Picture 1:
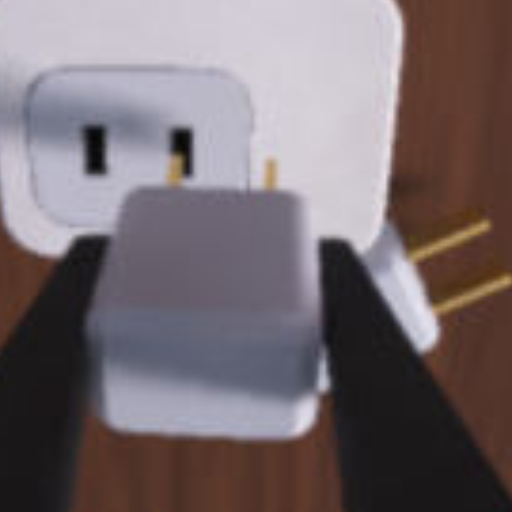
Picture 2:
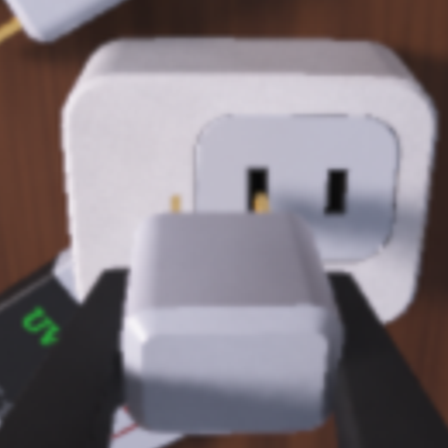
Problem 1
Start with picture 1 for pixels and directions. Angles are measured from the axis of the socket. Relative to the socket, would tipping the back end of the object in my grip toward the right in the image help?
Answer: Yes

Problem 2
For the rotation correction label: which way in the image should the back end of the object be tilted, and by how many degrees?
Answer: Right, 2°

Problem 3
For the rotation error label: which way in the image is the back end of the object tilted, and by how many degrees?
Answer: Left, 2°

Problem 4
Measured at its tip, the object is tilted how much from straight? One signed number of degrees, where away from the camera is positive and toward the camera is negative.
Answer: -2°

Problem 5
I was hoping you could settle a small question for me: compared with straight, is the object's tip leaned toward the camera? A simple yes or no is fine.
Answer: Yes

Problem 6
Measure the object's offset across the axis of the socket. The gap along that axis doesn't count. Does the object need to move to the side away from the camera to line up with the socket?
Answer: Yes

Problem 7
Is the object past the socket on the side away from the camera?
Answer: No

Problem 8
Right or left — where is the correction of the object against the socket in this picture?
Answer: Left
